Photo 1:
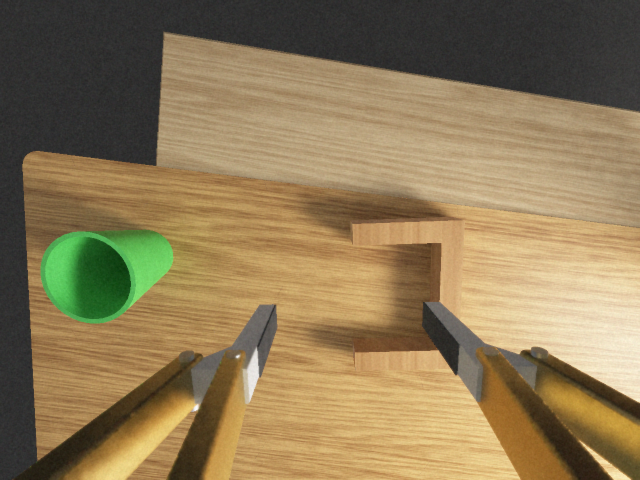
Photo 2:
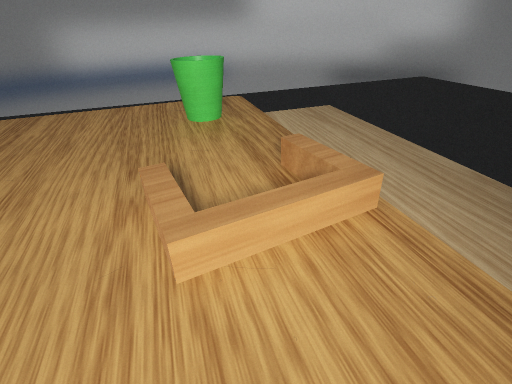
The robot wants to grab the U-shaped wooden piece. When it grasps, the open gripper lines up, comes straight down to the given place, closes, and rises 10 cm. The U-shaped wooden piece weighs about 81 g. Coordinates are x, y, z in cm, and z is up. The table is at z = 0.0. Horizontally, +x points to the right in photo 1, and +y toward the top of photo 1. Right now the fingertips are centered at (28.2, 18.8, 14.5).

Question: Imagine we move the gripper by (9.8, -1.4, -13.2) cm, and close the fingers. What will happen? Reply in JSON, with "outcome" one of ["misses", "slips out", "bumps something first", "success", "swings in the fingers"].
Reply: {"outcome": "success"}

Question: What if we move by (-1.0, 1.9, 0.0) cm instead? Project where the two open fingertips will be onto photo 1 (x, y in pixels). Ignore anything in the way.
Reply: (253, 278) and (402, 275)

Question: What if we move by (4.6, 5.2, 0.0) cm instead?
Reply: (377, 207) and (535, 203)

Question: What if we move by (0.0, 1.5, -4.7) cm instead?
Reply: (288, 261) and (400, 259)
